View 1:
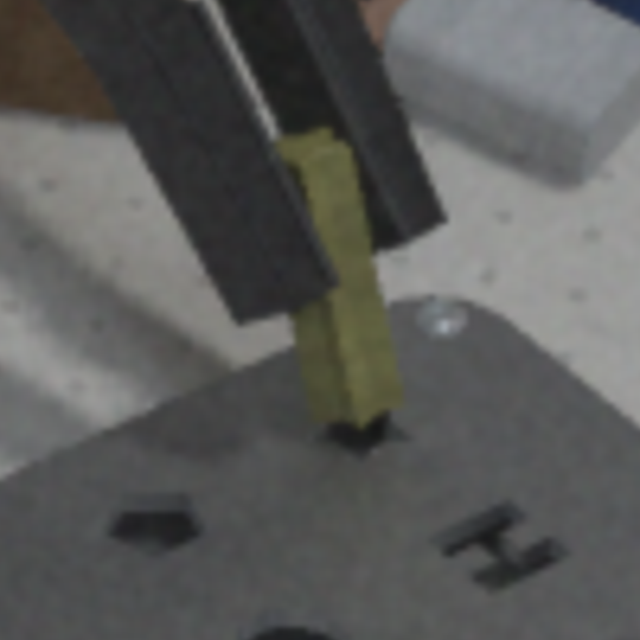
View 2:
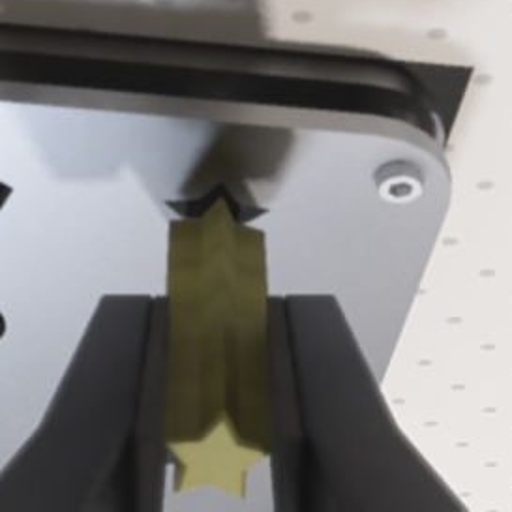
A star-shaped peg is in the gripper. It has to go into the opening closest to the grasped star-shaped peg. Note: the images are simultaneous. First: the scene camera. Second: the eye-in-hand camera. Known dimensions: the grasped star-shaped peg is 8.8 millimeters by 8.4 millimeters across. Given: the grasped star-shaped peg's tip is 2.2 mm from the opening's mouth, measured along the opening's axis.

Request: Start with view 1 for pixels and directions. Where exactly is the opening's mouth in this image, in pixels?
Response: (359, 427)
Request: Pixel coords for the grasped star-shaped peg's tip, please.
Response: (359, 409)
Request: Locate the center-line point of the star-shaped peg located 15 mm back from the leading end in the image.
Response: (328, 265)
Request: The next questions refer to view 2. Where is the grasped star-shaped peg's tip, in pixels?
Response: (214, 236)
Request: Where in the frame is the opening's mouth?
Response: (214, 216)
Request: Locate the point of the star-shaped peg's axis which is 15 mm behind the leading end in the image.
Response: (215, 348)
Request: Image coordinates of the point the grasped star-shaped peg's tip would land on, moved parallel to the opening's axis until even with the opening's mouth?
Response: (214, 216)
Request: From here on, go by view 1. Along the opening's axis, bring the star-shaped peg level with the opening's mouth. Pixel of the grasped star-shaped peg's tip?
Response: (359, 427)
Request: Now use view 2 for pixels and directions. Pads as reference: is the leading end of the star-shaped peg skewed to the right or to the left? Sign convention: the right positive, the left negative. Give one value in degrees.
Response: 0
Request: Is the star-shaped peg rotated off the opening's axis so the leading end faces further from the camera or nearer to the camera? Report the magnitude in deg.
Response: 18 degrees further
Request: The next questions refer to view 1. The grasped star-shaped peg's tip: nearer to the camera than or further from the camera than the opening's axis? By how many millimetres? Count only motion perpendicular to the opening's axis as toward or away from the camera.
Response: 0.0 mm
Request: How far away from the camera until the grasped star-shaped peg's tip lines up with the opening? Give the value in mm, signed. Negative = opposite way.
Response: 0.0
